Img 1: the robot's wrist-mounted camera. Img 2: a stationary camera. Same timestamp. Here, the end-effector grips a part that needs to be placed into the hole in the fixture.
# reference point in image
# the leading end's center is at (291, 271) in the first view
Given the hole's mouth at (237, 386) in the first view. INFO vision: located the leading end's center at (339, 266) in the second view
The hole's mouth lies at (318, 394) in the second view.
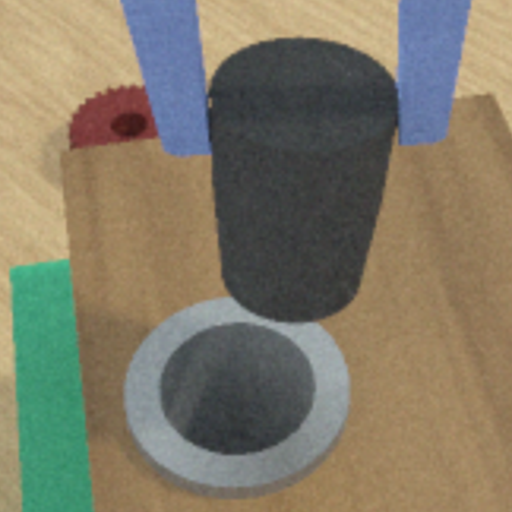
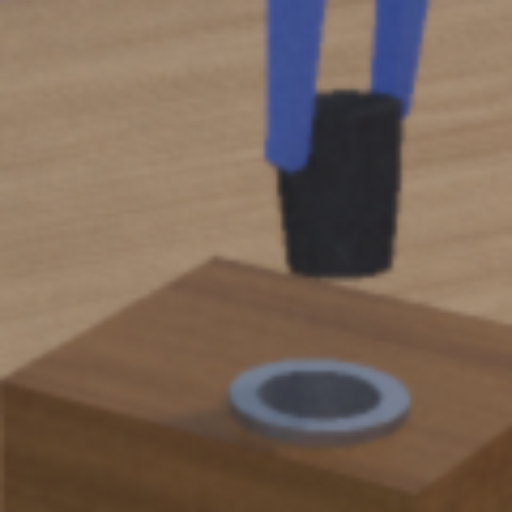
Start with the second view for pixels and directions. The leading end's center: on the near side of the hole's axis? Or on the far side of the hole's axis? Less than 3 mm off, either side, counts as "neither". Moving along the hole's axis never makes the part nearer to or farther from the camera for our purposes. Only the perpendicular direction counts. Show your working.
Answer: The second view: leading end at (339, 266), hole at (318, 394)
The first view: leading end at (291, 271), hole at (237, 386)
Let g be the gap along the axis, d the offset away from the second view's camera, and s the offset to the right in the second view
s ≈ 2.7 mm
In the second view it looks 21.7 mm out along the axis: 0.92 g + 0.4 d = 21.7
In the first view it looks 7.2 mm across the axis (right is positive): 0.81 d + 0.59 s = 7.2
Solving: g = 20.6 mm, d = 6.9 mm
So: Far side
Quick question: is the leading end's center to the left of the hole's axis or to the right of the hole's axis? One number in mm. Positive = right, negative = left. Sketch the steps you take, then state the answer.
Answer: Leading end at (339, 266), hole at (318, 394)
Gap along the axis ≈ 20.7 mm
Pushed straight in, it lands at (335, 379)
Its miss has a component of 16.0 px right
Scale that way ≈ 6.02 px/mm
Offset = 16.0 / 6.02 = 2.7 mm
So: 2.7
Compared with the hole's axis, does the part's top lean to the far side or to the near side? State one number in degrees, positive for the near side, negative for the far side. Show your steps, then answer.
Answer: Leading end at (339, 266)
20 mm back along its center line: (338, 150)
If it were straight, that would be at (344, 154)
The difference has a component of 4.1 px to the far side
At about 1.97 px/mm, that's 4.1 / 1.97 = 2.1 mm
Its top leans asin(2.1 / 20) = 6° that way, so its leading end points to the near side
So: -6
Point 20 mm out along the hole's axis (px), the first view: (234, 290)
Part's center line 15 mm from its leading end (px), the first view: (298, 179)
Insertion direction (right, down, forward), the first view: [-0.01, 0.75, 0.66]
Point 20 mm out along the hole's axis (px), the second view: (323, 284)
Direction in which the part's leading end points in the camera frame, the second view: [0.07, 0.97, 0.25]
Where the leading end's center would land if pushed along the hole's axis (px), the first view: (290, 371)
